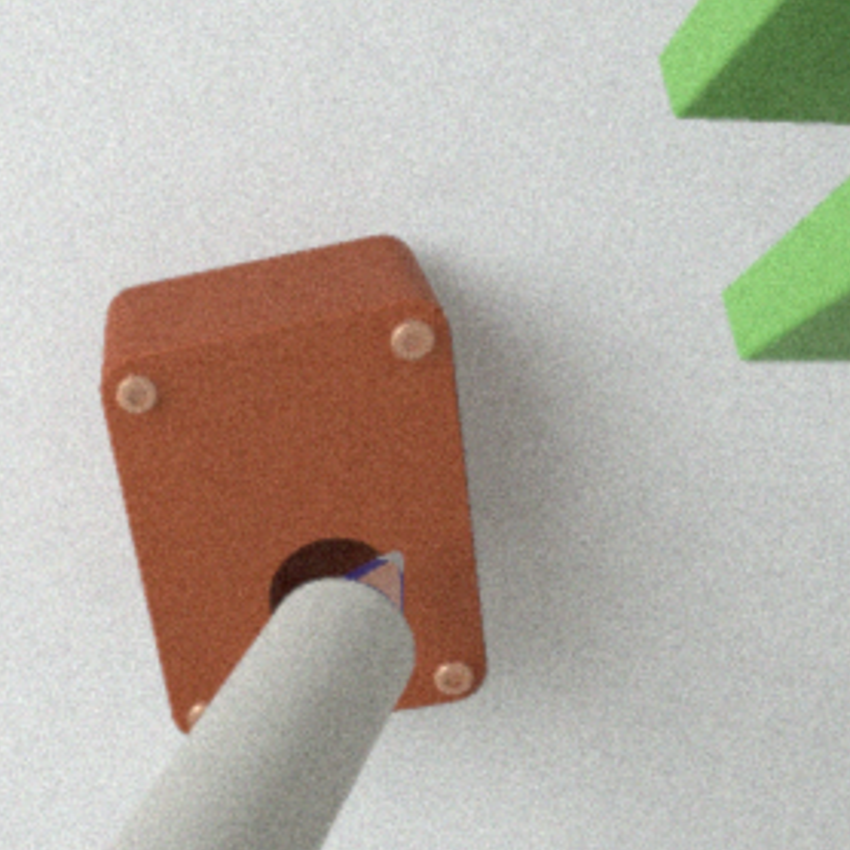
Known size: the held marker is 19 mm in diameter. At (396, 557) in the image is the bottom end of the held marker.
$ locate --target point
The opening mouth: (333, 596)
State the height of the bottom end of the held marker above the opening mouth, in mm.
6.8
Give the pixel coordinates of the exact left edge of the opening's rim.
(270, 612)
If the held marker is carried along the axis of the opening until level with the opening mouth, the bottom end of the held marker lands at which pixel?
(390, 536)
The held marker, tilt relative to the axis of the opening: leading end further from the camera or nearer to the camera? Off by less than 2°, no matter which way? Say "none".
further
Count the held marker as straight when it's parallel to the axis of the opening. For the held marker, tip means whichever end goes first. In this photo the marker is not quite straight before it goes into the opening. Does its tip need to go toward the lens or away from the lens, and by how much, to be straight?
Toward the lens, 8°
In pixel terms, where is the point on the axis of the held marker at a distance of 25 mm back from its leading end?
(351, 630)
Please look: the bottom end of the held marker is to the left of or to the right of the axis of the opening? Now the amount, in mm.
10.2 mm right
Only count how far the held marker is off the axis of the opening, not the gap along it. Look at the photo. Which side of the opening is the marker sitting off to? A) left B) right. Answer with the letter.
B
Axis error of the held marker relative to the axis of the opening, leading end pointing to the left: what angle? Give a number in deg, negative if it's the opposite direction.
-20
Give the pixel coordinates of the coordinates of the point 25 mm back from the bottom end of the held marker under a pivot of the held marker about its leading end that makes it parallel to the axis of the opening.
(421, 641)
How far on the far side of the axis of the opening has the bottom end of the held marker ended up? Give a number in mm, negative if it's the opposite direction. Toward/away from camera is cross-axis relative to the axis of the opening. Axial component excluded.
-7.3
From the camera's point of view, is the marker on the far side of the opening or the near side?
The near side
